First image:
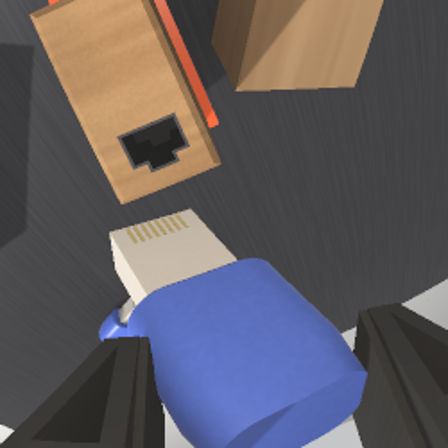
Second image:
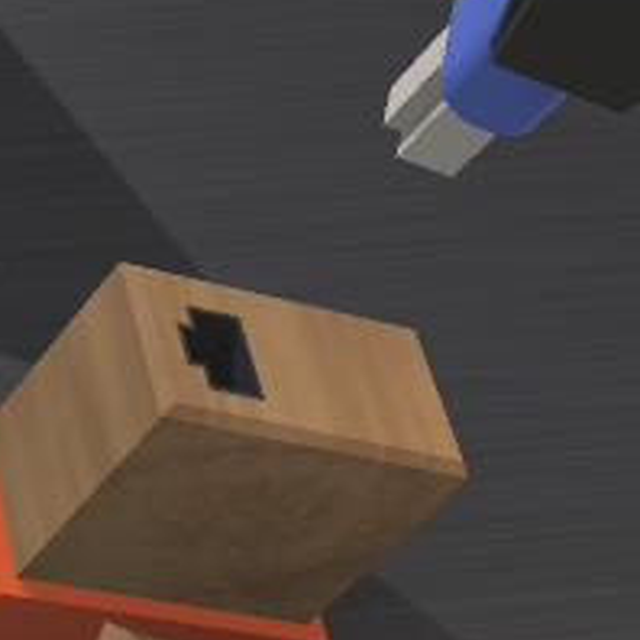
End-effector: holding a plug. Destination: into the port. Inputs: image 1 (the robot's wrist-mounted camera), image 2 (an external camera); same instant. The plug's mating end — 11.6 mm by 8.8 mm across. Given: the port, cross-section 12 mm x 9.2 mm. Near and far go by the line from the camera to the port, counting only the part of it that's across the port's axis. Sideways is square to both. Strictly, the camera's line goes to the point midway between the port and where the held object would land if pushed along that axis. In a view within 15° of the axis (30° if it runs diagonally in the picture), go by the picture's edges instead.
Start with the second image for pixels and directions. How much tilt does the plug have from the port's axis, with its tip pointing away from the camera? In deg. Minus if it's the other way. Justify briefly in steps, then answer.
If it were straight, the plug would be seen about 61° from end-on
It's seen about 38° from end-on
Its rear end leans 61 - 38 = 23° towards the camera, so its tip points away from the camera
Final answer: 23

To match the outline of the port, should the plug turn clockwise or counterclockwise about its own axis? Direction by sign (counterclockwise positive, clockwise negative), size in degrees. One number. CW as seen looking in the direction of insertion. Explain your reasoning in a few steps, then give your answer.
Across its tip, its midline runs from (395, 110) to (468, 138)
Matched to the port, that would run from (395, 121) to (468, 127)
So it's rolled about 18° clockwise
Final answer: 18

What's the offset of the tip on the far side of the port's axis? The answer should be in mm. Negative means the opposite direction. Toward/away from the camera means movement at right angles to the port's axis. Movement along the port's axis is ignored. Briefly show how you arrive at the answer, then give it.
The second image: tip at (432, 124), port at (224, 352)
The first image: tip at (152, 238), port at (153, 141)
Let g be the gap along the axis, d the offset away from the second image's camera, and s the offset to the right in the second image
s ≈ 0.0 mm
In the second image it looks 34.2 mm out along the axis: 0.8 g + 0.59 d = 34.2
In the first image it looks 0.0 mm across the axis (right is positive): -0.95 d + 0.32 s = 0.0
Solving: g = 42.8 mm, d = 0.0 mm
Final answer: 0.0

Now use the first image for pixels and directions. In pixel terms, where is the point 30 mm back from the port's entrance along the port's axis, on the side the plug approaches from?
(152, 200)

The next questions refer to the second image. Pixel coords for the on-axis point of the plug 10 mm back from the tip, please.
(472, 82)

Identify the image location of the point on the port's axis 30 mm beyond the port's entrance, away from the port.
(366, 196)

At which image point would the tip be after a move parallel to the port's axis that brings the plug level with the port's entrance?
(224, 352)

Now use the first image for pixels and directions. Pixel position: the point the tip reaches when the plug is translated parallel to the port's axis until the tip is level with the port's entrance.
(153, 141)

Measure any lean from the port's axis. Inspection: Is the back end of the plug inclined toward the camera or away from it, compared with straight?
The back end is inclined 7° away from the camera.

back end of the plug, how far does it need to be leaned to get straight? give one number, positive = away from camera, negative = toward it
-7°
